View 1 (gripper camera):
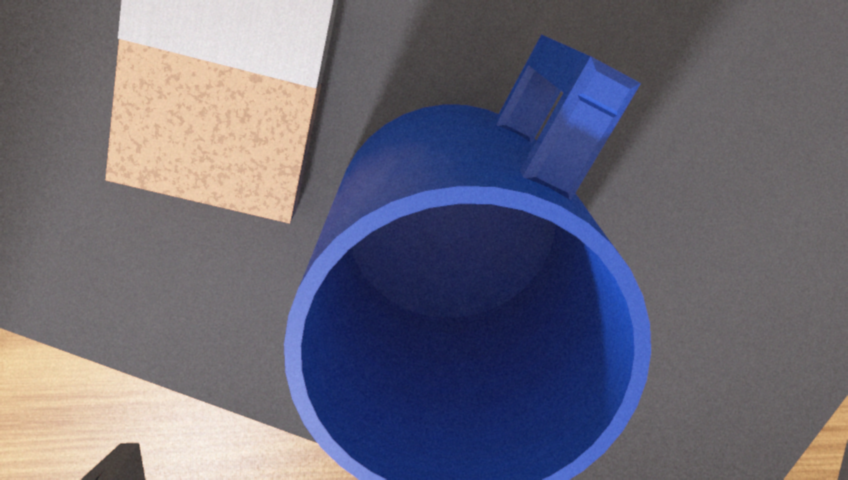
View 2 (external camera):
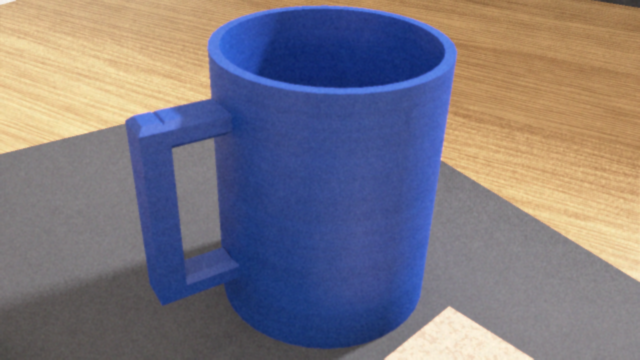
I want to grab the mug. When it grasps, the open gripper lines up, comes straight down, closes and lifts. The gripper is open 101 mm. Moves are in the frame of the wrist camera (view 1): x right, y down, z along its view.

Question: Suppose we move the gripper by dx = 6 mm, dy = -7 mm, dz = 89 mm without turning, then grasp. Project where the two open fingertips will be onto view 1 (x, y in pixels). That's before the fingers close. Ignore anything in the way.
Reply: (295, 333) and (666, 331)

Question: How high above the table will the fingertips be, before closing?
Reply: 59 mm

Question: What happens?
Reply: It's held firmly, and lifts cleanly.
